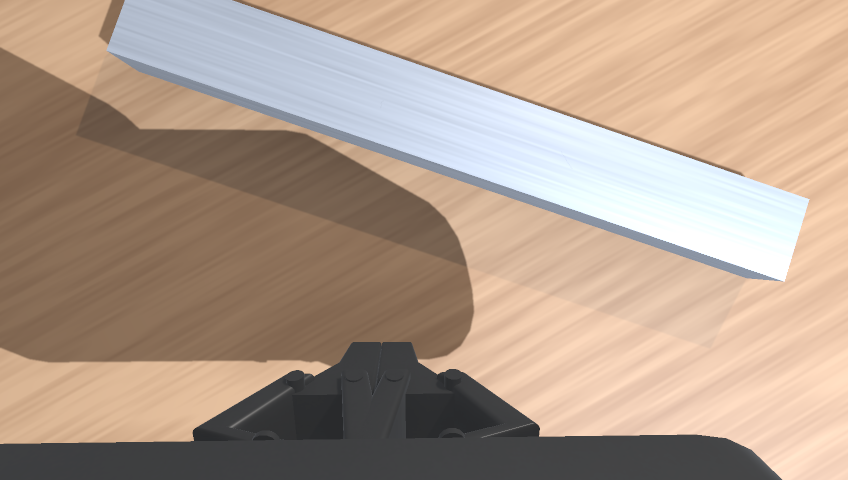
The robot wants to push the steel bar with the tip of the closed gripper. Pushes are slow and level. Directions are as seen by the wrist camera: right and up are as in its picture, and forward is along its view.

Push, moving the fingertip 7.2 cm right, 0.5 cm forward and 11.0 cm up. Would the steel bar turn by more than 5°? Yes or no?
Yes

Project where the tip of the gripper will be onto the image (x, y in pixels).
(603, 23)

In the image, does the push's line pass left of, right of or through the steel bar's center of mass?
Right of it
